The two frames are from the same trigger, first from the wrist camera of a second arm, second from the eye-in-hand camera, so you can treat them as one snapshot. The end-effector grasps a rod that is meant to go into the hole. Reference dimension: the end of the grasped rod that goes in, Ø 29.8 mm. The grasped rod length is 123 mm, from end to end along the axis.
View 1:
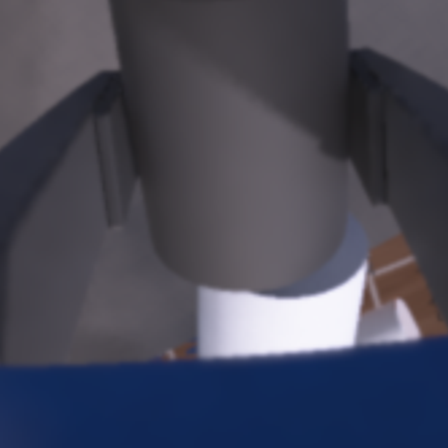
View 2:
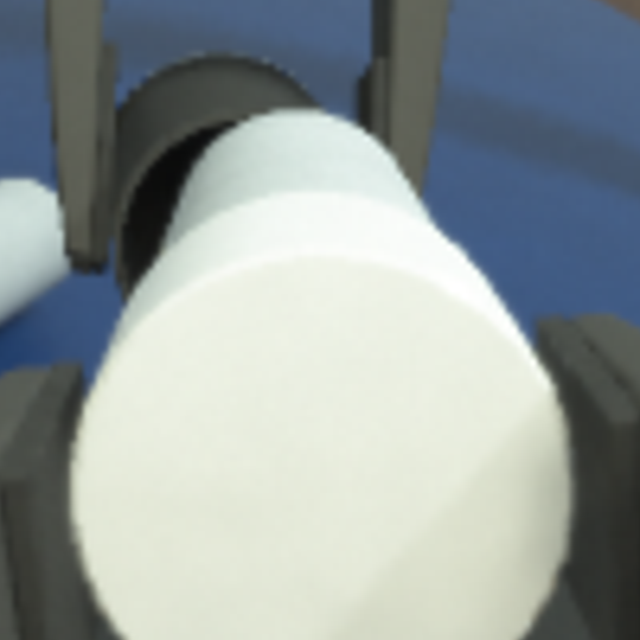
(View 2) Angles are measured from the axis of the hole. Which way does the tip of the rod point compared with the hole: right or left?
Right
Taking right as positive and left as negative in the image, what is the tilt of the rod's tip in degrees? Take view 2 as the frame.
5.1°
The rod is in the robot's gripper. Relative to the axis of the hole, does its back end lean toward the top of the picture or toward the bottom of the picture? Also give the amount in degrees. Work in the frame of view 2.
Up, 3.0 deg
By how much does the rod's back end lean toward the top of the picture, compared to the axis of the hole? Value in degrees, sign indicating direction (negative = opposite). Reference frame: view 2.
3.0
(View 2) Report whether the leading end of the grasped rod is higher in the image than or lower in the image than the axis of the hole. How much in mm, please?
Higher, 2.5 mm
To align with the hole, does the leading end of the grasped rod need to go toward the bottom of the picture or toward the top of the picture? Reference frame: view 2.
Down
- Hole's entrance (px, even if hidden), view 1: (248, 222)
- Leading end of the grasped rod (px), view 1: (283, 240)
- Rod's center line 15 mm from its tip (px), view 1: (278, 302)
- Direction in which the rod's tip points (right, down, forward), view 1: [-0.02, -0.85, -0.52]
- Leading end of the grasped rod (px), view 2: (296, 229)
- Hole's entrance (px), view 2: (247, 244)
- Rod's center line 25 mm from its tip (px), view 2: (299, 259)
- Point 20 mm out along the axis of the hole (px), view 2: (260, 278)
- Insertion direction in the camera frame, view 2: [-0.02, -0.33, 0.94]
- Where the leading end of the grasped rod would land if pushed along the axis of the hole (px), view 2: (294, 225)
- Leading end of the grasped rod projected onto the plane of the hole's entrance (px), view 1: (282, 230)
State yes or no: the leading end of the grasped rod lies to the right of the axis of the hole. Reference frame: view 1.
Yes
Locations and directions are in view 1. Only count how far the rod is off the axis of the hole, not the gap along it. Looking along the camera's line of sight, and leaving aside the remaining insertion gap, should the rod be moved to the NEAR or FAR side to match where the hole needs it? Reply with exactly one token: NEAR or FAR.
FAR
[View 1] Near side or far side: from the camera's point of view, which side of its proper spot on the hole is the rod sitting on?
Near side
